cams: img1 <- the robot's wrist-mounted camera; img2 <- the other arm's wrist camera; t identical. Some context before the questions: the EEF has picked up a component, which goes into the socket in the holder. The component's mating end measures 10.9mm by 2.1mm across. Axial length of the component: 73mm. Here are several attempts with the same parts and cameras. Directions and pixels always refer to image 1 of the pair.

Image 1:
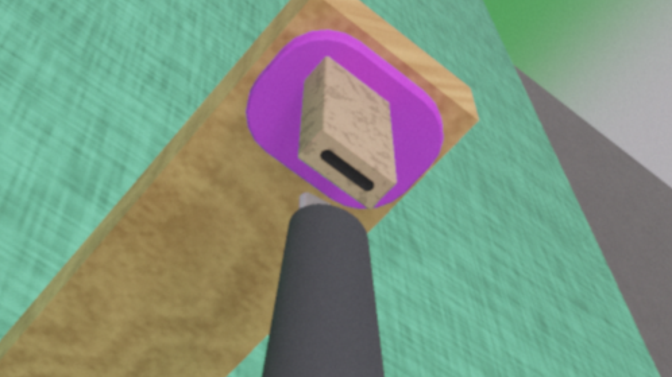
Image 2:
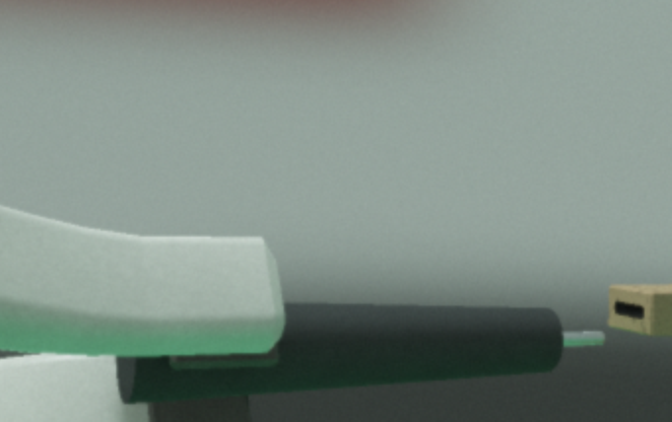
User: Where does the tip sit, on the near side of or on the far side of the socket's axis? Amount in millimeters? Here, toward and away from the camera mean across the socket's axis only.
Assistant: 3.5 mm to the far side
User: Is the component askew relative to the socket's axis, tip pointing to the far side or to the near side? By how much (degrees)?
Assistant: 0°
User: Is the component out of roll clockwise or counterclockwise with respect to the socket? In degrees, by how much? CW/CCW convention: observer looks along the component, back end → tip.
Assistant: 9° counterclockwise
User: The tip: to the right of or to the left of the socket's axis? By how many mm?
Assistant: 3.0 mm left
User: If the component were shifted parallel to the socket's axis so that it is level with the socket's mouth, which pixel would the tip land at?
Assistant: [329, 189]

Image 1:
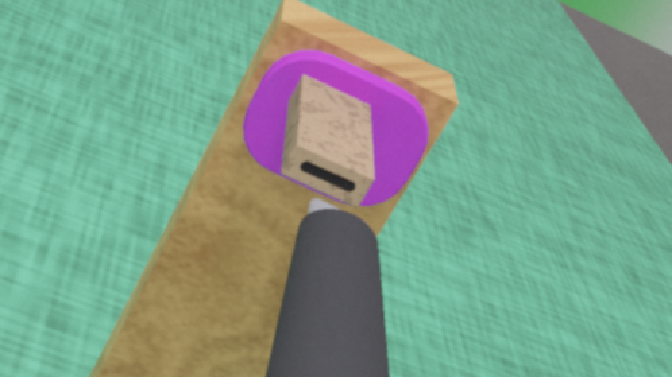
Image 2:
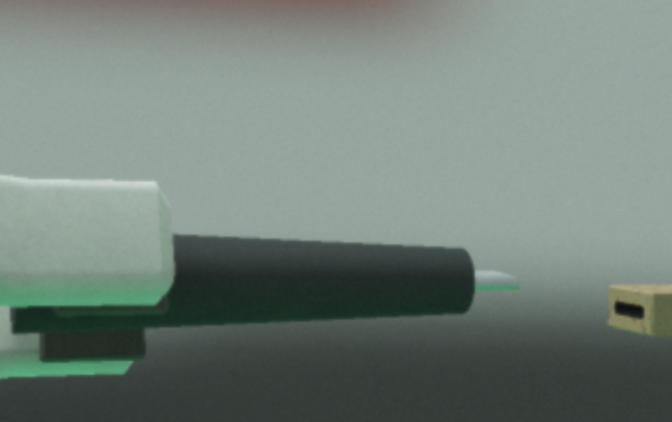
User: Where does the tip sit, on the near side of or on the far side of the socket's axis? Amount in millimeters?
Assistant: 4.5 mm to the near side
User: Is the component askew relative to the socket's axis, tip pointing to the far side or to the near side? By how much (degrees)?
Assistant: 1° to the far side
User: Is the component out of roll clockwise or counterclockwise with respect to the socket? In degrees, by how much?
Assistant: 2° clockwise
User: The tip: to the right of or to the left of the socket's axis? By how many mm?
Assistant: 2.1 mm right
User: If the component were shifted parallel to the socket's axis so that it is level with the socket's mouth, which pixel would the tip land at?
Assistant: [339, 154]

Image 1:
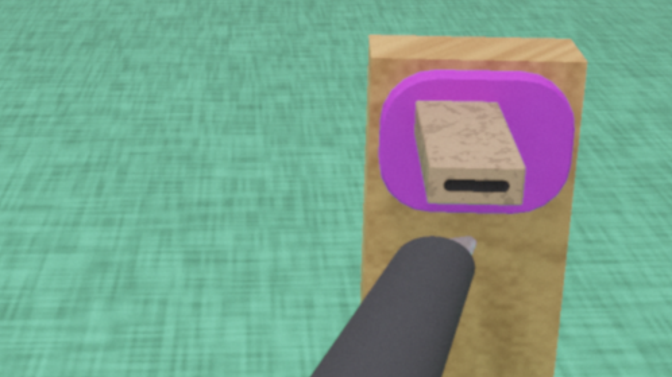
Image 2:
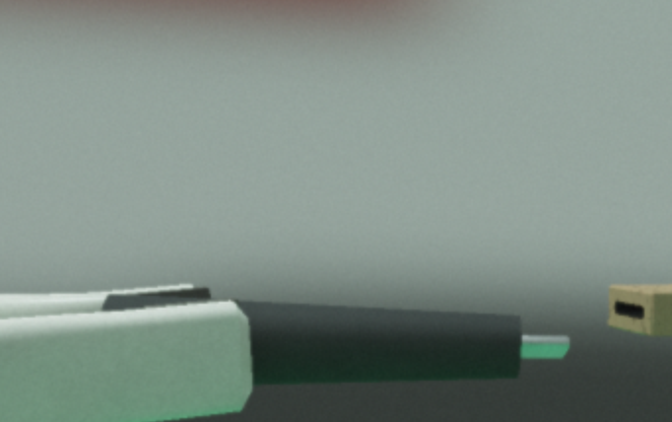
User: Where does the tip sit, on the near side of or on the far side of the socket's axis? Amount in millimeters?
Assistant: 4.7 mm to the far side
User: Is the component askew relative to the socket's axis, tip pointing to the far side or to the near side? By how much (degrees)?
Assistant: 5° to the far side
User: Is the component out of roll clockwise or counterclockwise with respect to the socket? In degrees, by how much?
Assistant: 17° counterclockwise
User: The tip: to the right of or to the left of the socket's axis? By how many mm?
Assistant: 7.5 mm left
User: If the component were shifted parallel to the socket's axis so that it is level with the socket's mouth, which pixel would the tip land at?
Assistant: [439, 221]
